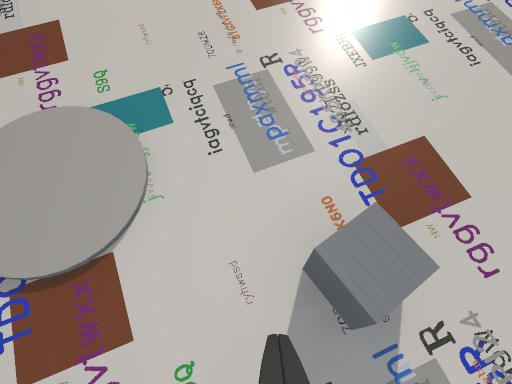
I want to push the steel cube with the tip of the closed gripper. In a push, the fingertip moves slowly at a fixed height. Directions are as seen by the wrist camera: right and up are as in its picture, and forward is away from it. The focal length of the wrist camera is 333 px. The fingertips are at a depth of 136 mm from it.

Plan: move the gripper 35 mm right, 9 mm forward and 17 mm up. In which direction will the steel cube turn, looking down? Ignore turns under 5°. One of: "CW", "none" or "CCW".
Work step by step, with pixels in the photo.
The push goes from (277, 339) to (357, 291).
In the photo, it goes mostly right.
The center of mass is at (363, 268).
The push's line passes below the center of mass.
Pushing right, below the center of mass, turns it counterclockwise.
Answer: CCW
